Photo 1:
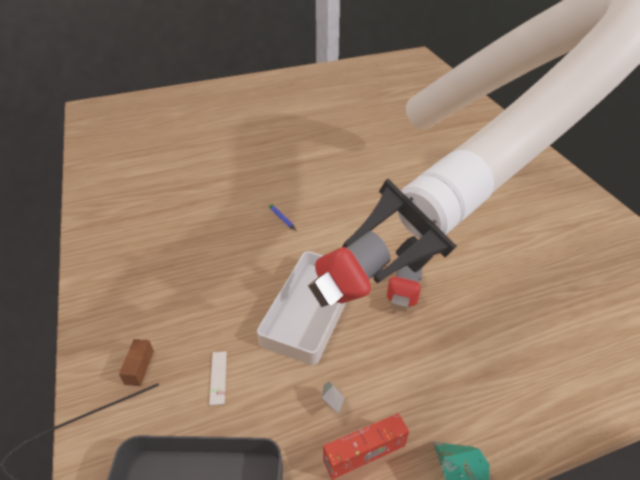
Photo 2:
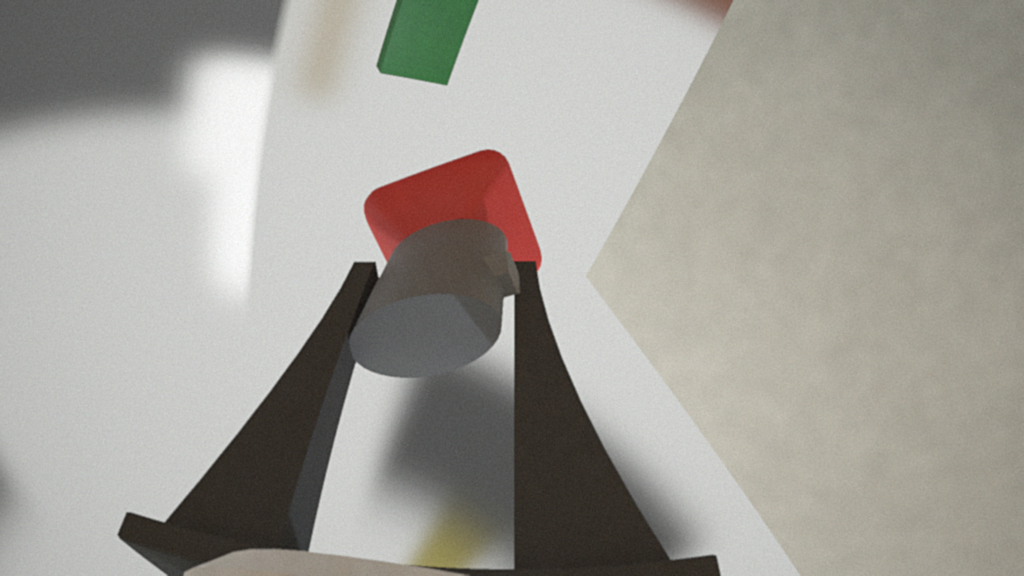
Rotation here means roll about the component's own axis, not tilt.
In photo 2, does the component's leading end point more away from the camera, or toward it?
away
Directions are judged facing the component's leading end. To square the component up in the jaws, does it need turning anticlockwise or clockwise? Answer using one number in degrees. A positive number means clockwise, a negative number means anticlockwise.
-19
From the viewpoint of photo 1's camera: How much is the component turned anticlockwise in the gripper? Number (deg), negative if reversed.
-19
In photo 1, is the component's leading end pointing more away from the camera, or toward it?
toward
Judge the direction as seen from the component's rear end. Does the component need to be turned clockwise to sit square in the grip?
yes
